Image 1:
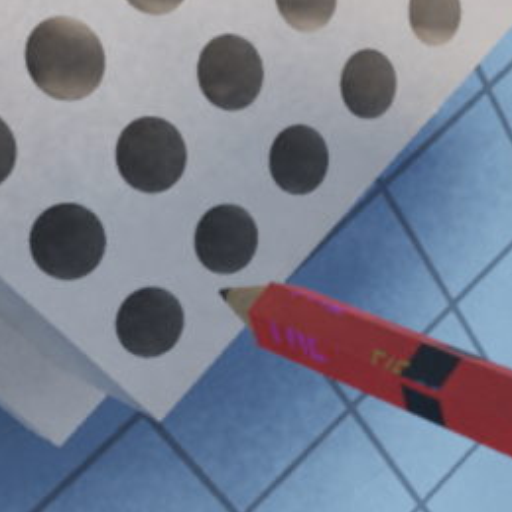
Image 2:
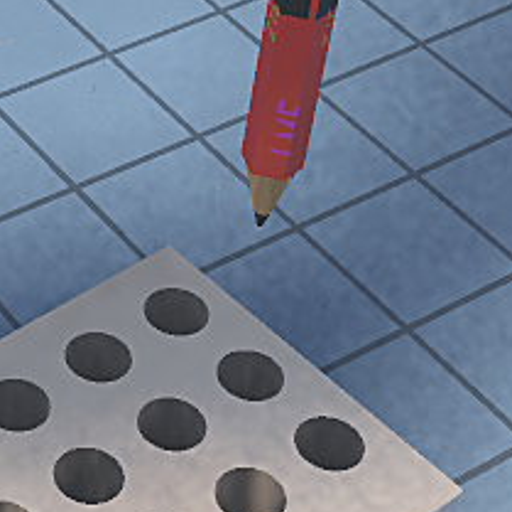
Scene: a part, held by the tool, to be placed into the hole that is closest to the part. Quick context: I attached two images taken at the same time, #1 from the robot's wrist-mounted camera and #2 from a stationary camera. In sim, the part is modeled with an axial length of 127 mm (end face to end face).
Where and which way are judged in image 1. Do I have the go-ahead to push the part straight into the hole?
Not yet. Move the part 2.0 mm down in the image and 3.1 mm closer to the camera. Then slide it straight in.
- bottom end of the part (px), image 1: (221, 292)
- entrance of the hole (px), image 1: (68, 241)
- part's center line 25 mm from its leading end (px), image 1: (324, 334)
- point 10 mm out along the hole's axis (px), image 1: (100, 255)
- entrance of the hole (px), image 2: (250, 375)
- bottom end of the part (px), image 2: (259, 224)
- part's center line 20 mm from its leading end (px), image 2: (276, 135)
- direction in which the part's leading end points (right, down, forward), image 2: [-0.03, 0.78, 0.62]
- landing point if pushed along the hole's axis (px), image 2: (230, 375)
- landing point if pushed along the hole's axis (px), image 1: (90, 237)
